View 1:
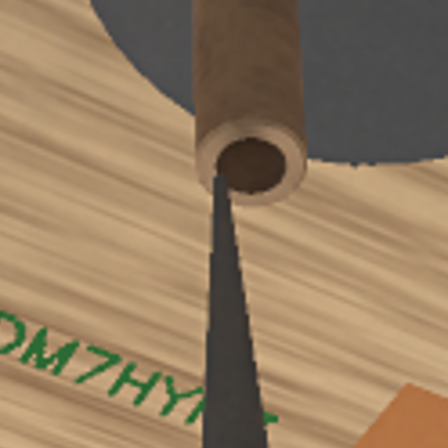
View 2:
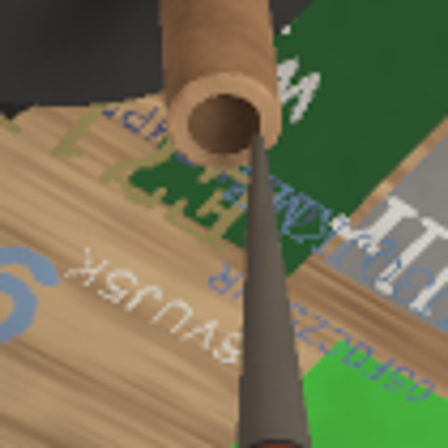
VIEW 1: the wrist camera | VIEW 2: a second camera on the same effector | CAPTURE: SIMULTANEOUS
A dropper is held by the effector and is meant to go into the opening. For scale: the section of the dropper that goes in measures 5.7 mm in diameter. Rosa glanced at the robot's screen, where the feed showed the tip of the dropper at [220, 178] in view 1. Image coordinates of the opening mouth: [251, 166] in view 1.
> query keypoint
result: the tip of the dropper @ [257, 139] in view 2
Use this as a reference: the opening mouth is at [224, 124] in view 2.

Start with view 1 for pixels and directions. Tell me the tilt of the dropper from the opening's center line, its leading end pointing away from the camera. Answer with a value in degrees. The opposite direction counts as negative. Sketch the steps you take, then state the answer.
Leading end at [220, 178]
30 mm back along its center line: [233, 417]
If it were straight, that would be at [225, 427]
The difference has a component of 8.9 px towards the camera
At about 9.25 px/mm, that's 8.9 / 9.25 = 1.0 mm
Its rear end leans asin(1.0 / 30) = 2° that way, so its leading end points away from the camera
Final answer: +2
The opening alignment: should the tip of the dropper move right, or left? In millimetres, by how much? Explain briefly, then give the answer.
Leading end at [220, 178], opening at [251, 166]
Gap along the axis ≈ 1.6 mm
Pushed straight in, it lands at [220, 166]
Its miss has a component of 31.1 px left
Scale that way ≈ 11.58 px/mm
Offset = 31.1 / 11.58 = 2.7 mm
Final answer: 2.7 mm right
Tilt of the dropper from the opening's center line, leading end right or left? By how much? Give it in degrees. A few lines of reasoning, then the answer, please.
Leading end at [220, 178]
30 mm back along its center line: [233, 417]
If it were straight, that would be at [225, 427]
The difference has a component of 8.5 px right
At about 13.14 px/mm, that's 8.5 / 13.14 = 0.6 mm
Its rear end leans asin(0.6 / 30) = 1° that way, so its leading end points left
Final answer: 1 degree left
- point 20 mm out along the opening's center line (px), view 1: [256, 323]
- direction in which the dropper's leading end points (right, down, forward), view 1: [-0.06, -0.70, 0.71]
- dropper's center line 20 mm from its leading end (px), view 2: [265, 296]
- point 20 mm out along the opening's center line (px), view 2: [237, 274]
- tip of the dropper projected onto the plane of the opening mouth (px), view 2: [256, 127]
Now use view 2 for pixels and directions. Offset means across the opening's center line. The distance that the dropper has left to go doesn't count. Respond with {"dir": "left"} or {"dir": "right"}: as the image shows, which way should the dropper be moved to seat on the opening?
{"dir": "left"}
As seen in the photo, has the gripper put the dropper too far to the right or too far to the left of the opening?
It has put it too far to the right.
